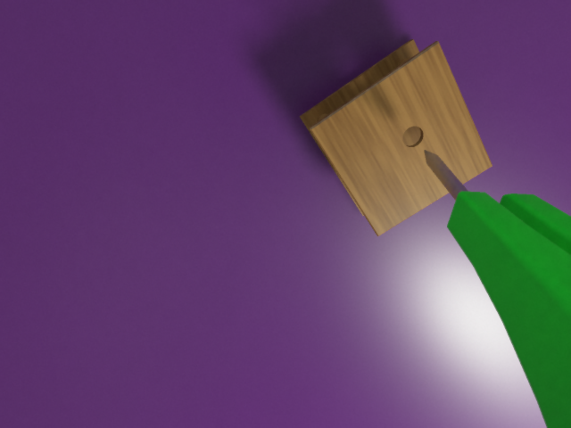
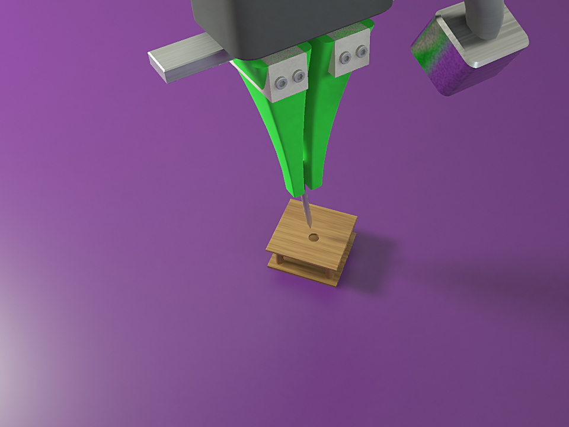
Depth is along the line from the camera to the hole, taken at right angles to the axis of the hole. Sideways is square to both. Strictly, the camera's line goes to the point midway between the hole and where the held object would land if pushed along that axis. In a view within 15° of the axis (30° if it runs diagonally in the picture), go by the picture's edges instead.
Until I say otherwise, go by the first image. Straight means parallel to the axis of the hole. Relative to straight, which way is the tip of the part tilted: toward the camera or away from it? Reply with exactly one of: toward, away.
toward
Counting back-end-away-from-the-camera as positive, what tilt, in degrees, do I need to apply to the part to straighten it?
-7 degrees
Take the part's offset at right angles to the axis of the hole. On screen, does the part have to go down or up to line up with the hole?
Up
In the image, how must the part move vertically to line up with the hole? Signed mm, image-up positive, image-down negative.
+1.5 mm
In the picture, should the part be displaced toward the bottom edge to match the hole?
No
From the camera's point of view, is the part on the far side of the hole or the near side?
The far side
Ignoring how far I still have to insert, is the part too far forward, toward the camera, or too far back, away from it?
It's too far back.
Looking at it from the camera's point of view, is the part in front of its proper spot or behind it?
behind
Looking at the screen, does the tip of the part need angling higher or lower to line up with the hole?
Lower
